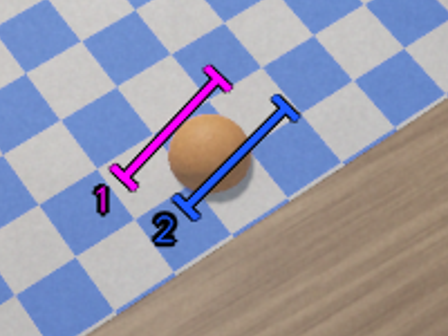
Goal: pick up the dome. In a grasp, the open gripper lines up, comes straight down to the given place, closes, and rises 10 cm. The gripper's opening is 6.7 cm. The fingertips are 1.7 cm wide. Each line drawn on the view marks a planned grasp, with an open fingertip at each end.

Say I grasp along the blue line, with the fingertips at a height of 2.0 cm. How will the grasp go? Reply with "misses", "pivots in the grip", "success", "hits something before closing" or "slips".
misses
